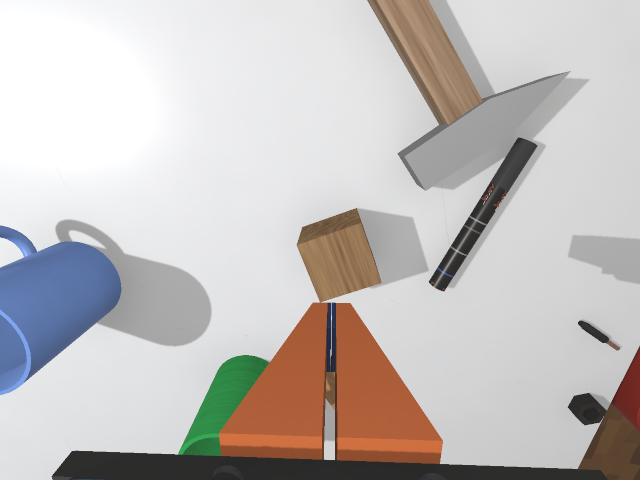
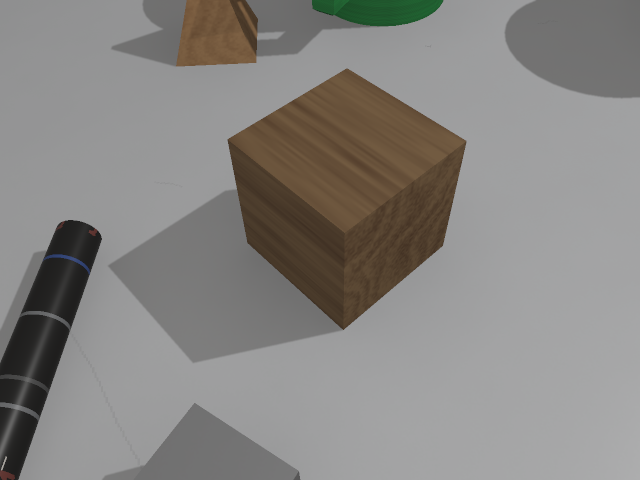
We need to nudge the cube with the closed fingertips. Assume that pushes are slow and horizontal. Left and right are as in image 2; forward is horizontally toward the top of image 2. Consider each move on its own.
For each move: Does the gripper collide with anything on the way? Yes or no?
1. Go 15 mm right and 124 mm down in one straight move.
No
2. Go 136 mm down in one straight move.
No
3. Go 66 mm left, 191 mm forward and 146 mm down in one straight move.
No
